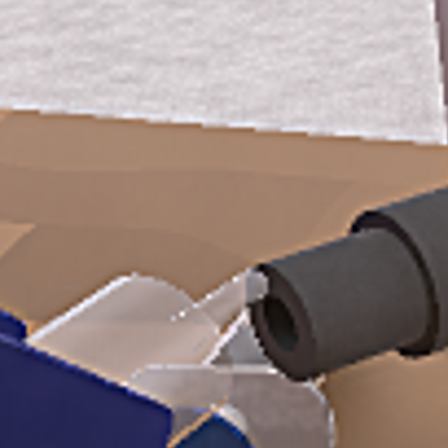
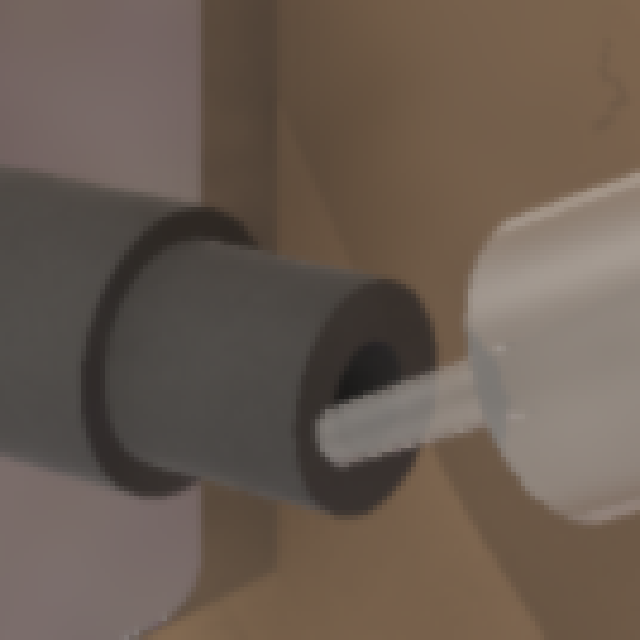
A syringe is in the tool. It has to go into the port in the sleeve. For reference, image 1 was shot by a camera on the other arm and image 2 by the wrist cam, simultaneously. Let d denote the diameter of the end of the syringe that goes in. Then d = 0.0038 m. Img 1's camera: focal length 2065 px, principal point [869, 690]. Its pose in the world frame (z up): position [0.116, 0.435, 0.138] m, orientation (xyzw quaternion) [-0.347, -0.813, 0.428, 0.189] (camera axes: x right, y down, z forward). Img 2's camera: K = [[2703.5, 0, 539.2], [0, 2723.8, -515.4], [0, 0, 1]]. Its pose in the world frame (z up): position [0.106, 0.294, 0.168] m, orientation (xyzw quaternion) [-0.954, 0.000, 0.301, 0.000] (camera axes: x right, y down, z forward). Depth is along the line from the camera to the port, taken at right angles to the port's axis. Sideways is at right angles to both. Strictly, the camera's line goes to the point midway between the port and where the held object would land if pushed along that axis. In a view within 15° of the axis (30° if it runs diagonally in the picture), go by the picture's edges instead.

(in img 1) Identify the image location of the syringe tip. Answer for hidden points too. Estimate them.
[256, 281]
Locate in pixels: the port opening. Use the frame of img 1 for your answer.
[280, 323]
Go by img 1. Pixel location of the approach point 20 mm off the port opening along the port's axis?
[119, 379]
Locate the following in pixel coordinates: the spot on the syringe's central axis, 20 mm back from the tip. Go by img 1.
[147, 360]
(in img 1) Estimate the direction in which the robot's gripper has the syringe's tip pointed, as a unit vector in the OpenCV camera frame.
[0.34, -0.56, 0.76]
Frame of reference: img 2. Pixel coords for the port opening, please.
[368, 397]
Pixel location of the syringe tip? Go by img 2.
[335, 437]
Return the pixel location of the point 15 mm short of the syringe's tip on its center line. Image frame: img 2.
[534, 374]
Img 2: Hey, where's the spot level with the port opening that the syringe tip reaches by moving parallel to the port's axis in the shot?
[310, 430]
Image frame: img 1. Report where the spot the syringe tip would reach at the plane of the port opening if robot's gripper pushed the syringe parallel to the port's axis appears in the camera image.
[271, 277]
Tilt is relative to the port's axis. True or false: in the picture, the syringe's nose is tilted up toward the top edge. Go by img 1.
True
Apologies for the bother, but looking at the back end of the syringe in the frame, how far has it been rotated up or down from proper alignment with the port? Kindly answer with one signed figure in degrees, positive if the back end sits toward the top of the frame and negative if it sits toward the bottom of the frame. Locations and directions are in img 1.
-12°
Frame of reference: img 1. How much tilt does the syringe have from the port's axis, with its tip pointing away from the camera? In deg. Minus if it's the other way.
21
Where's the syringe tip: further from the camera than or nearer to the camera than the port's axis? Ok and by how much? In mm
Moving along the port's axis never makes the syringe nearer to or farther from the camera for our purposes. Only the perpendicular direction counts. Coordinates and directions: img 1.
nearer, 2.0 mm
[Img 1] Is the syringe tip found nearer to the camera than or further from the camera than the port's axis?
nearer
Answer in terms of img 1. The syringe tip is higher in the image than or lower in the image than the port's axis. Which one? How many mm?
higher, 5.1 mm
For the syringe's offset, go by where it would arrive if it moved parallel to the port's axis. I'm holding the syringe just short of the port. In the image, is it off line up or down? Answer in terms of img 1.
up
